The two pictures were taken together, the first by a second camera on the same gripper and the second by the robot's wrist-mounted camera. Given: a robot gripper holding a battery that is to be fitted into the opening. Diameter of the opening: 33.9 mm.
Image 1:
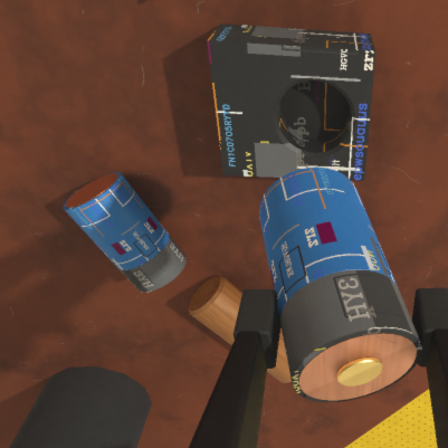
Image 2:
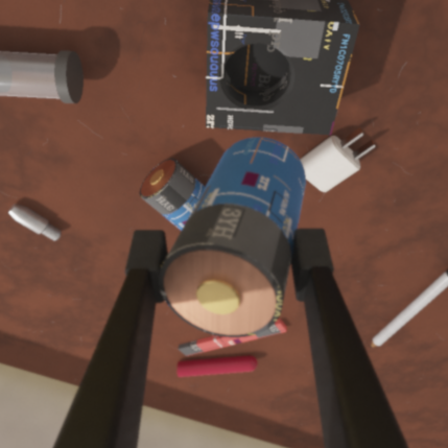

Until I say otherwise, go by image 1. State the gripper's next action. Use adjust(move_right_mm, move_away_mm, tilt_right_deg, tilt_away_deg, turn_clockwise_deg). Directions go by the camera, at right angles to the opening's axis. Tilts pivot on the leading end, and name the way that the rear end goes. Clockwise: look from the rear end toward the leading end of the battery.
adjust(-0.2, -0.1, -14, -8, 0)
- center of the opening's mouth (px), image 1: [314, 119]
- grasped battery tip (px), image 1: [309, 208]
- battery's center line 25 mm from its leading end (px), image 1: [326, 263]
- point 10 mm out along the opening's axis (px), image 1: [314, 128]
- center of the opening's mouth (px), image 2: [257, 78]
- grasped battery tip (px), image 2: [261, 177]
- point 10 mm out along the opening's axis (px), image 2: [257, 88]
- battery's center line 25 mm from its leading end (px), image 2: [247, 215]
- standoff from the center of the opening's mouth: 75.6 mm
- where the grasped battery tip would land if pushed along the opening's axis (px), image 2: [256, 78]
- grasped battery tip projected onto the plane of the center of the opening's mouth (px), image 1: [315, 120]
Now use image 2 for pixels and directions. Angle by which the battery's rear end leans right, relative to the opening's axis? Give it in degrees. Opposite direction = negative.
-12
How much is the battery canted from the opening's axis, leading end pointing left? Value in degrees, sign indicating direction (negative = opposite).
-12
